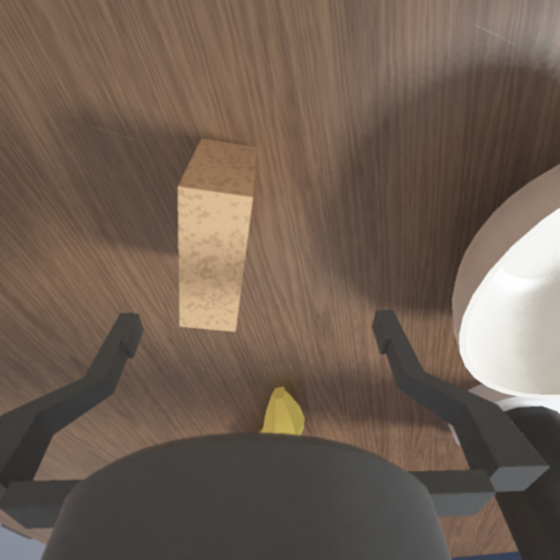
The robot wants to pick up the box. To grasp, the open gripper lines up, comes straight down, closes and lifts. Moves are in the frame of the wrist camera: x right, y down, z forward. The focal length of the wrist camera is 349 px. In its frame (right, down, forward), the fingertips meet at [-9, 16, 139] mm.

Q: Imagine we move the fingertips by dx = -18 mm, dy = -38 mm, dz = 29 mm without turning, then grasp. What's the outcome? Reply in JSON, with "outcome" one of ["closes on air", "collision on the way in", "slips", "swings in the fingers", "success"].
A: {"outcome": "success"}

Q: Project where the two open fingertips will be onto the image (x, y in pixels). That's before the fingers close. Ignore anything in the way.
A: [127, 235] and [319, 234]
